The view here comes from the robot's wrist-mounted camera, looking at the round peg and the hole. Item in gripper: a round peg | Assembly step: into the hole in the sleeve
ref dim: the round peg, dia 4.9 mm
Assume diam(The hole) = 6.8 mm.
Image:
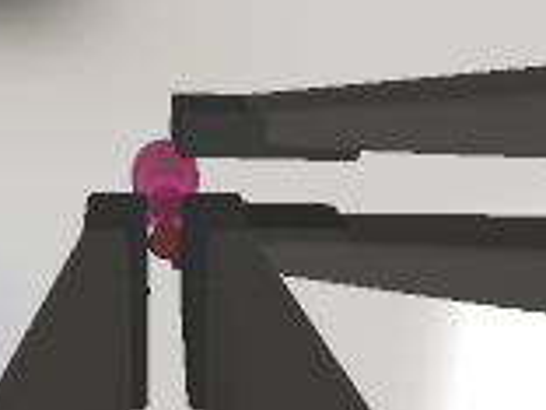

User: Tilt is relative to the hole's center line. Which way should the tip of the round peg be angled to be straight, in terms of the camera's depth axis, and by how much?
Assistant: Toward the camera, 16.4°

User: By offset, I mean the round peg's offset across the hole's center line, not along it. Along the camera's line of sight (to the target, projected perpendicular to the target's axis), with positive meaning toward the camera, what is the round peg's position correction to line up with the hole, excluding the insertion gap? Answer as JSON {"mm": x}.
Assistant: {"mm": 4}

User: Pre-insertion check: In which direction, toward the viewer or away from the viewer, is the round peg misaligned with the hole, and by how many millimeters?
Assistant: Away from the viewer, 4 mm

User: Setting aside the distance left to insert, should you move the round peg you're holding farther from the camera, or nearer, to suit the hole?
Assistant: Nearer
